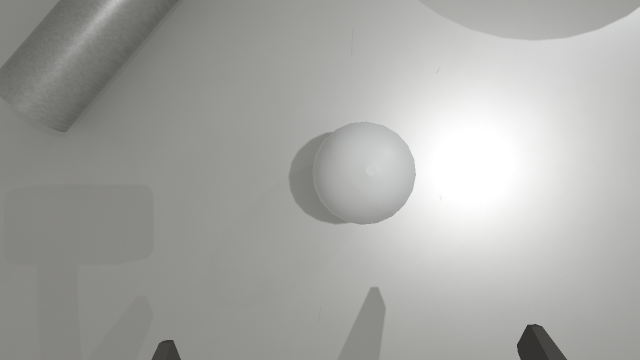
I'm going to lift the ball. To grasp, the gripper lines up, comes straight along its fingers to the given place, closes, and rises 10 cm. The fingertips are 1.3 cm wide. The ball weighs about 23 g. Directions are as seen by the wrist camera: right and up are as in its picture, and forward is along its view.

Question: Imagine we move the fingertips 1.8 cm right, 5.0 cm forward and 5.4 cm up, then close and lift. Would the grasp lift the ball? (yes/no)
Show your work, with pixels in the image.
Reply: Open fingertips: (264, 162) and (506, 155)
Their height above the table: 2.7 cm
Way in: clear.
The fingers overlap it by 2.0 cm from their tips.
Width at the pads: 4.0 cm
Once gripped, the pads press on it about 10° from head-on.
Weight: about 23 g
Center of mass: (363, 173)
The pads can hold that.
Answer: yes
